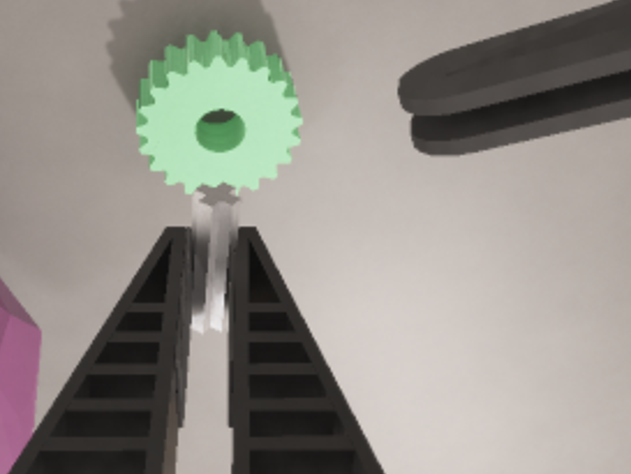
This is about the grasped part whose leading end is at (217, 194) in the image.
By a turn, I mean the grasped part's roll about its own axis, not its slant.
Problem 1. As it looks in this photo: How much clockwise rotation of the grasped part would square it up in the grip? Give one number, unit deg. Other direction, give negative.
-30.6
